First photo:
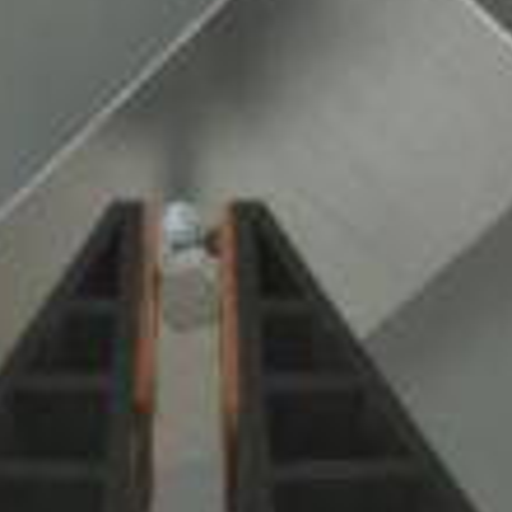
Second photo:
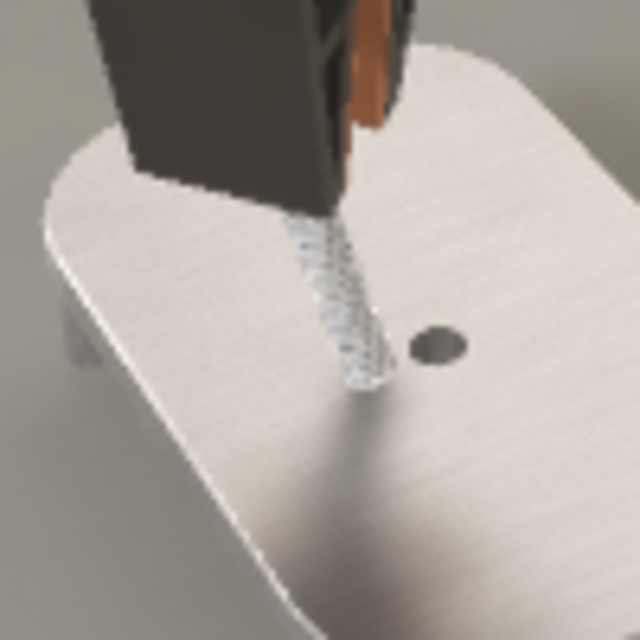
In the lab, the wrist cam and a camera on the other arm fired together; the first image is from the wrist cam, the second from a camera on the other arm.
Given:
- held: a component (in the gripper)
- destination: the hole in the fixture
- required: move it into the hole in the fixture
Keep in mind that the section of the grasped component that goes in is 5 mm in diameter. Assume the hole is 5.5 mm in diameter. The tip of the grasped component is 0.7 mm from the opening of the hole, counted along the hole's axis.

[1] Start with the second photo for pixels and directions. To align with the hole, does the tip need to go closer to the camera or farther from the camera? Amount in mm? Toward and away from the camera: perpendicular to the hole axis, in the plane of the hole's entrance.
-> farther, 3.8 mm
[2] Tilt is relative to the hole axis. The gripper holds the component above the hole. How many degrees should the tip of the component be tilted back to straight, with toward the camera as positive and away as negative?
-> -8°
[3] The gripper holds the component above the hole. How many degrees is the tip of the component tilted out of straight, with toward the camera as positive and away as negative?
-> +8°
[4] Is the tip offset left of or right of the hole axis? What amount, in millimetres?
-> left, 6.2 mm
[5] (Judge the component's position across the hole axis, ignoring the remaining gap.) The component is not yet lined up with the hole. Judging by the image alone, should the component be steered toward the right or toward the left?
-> Toward the right
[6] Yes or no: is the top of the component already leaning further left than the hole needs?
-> yes
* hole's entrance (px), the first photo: (221, 242)
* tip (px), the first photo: (180, 218)
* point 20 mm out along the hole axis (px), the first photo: (225, 319)
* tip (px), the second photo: (372, 373)
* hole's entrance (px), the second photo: (438, 346)
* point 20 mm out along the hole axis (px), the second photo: (425, 175)
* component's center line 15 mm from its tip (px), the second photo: (320, 240)
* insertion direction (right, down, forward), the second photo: [0.01, 0.82, 0.57]
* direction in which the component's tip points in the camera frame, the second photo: [0.26, 0.84, 0.47]
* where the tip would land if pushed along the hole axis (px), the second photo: (372, 379)
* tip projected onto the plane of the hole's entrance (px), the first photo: (180, 216)
